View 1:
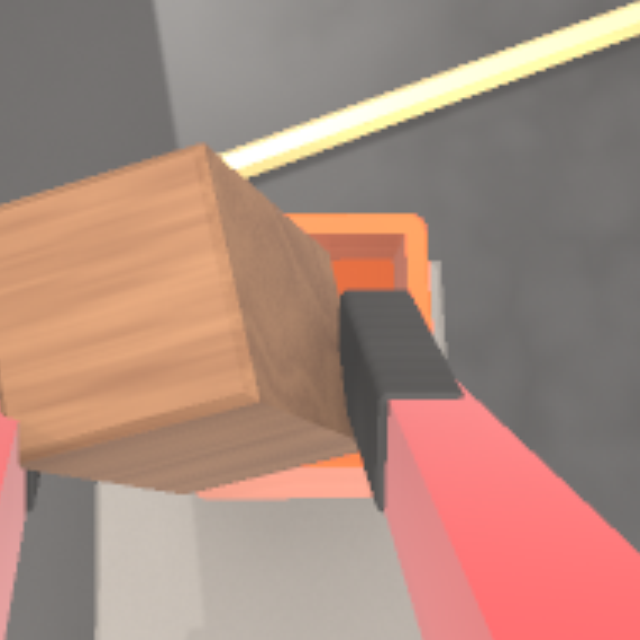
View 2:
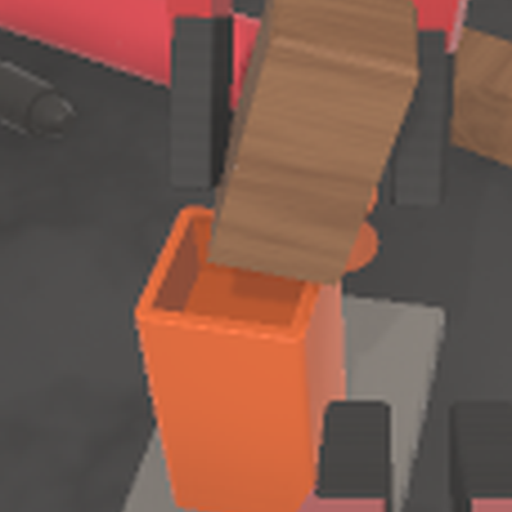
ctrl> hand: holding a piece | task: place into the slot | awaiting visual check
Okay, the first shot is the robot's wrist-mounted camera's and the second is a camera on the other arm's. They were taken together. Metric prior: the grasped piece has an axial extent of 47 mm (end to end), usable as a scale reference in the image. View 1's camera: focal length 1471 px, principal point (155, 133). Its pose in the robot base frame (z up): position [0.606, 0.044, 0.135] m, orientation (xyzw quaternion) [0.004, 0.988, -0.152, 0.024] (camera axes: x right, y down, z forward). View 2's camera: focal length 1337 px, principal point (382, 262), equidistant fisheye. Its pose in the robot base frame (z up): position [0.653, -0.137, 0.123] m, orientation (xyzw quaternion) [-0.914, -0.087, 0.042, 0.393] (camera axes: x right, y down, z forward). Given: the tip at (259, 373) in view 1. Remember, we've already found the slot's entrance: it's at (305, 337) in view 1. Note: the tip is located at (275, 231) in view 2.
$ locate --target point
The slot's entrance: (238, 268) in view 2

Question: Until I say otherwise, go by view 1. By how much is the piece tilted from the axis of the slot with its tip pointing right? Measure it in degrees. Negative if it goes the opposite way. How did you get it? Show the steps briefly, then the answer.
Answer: Tip at (259, 373)
30 mm back along its center line: (170, 332)
If it were straight, that would be at (265, 325)
The difference has a component of 95.9 px left
At about 11.12 px/mm, that's 95.9 / 11.12 = 8.6 mm
Its top leans asin(8.6 / 30) = 17° that way, so its tip points right
=> 17

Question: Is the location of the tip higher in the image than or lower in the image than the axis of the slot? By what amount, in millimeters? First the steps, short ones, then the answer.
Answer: Tip at (259, 373), slot at (305, 337)
Gap along the axis ≈ 5.0 mm
Pushed straight in, it lands at (258, 380)
Its miss has a component of 43.0 px toward the bottom of the picture
Scale that way ≈ 8.93 px/mm
Offset = 43.0 / 8.93 = 4.8 mm
=> Lower, 4.8 mm

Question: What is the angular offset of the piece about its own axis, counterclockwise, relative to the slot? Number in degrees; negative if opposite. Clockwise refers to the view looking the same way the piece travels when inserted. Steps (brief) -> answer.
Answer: Across its tip, its midline runs from (240, 287) to (279, 464)
Matched to the slot, that would run from (257, 284) to (261, 466)
So it's rolled about 11° counterclockwise
=> 11

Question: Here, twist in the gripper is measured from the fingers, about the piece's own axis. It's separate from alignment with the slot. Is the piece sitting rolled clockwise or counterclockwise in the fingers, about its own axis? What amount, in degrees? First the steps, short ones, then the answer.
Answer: Across its tip, its midline runs from (240, 287) to (279, 464)
Square in the fingers, that would run from (257, 284) to (261, 466)
So it's rolled about 12° counterclockwise
=> Counterclockwise, 12°

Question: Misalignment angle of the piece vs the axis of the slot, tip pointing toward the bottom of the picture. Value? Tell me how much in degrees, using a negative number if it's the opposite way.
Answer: -1

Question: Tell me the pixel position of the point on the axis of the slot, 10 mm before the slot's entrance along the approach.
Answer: (309, 321)

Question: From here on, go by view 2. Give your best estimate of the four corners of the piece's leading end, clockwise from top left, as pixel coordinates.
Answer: (222, 180), (333, 203), (330, 285), (212, 262)

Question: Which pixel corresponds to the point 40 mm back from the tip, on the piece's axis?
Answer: (336, 46)

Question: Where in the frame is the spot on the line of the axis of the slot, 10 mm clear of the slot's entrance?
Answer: (233, 224)

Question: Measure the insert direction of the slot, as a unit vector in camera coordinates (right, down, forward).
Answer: [0.01, 0.73, 0.69]

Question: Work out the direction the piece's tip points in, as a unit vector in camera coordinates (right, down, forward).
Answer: [-0.28, 0.67, 0.69]

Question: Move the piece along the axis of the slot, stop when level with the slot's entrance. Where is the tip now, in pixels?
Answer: (277, 253)
